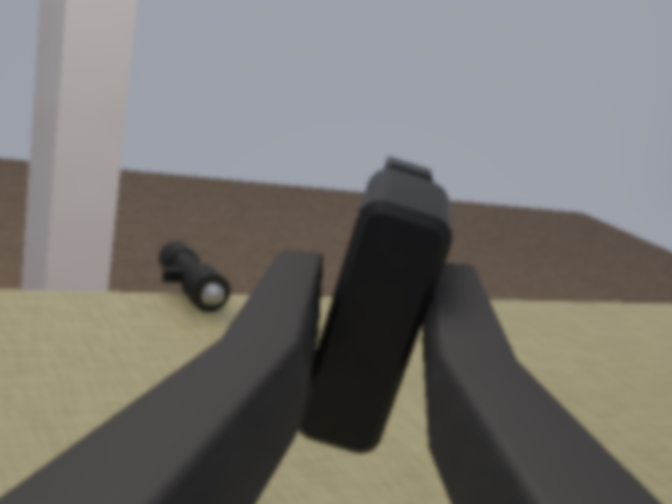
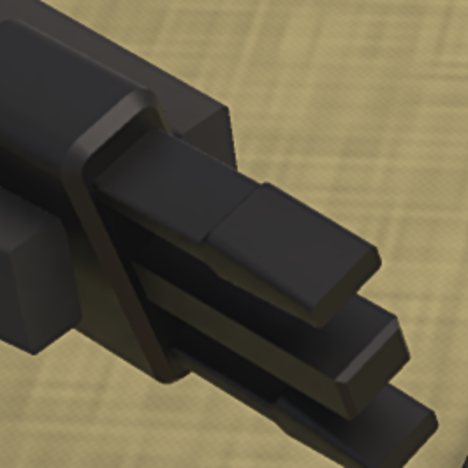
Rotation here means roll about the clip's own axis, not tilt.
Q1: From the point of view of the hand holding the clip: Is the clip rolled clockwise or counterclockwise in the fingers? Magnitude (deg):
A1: clockwise, 13°
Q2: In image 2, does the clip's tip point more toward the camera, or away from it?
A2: toward
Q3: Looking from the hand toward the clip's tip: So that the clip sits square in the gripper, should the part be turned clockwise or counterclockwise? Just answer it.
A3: counterclockwise
